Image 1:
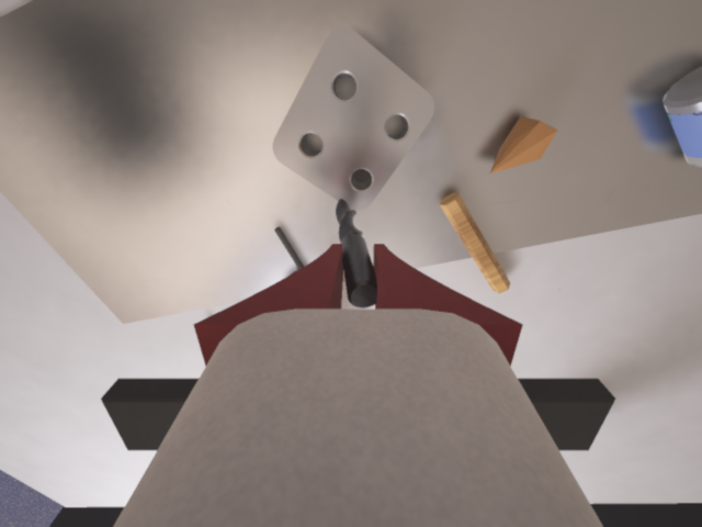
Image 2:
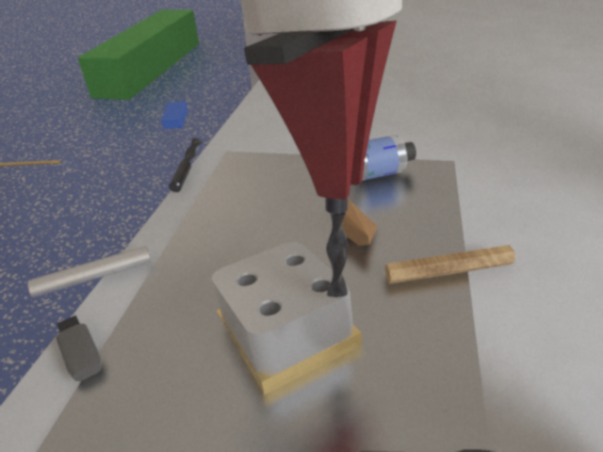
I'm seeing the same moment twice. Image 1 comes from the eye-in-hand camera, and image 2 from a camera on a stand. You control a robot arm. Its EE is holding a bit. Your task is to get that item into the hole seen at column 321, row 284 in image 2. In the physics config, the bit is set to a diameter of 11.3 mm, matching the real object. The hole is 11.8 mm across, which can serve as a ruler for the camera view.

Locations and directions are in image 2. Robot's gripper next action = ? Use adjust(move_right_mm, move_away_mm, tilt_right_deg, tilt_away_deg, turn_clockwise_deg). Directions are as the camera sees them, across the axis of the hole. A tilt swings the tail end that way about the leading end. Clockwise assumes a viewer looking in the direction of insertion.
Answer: adjust(-7.9, 15.3, -5, -4, 0)
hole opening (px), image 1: [361, 180]
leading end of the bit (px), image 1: [344, 207]
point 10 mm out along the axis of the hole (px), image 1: [361, 184]
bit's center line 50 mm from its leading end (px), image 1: [353, 245]
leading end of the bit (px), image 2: [337, 294]
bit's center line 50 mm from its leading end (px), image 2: [336, 209]
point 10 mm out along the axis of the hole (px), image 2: [319, 270]
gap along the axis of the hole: 3.7 mm
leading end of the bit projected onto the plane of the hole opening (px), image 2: [337, 300]
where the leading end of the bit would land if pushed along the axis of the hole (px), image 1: [345, 205]

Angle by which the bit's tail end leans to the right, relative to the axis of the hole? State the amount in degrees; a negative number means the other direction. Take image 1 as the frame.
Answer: 6.3

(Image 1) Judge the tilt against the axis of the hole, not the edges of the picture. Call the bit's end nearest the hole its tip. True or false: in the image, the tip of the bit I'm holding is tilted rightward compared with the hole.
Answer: False
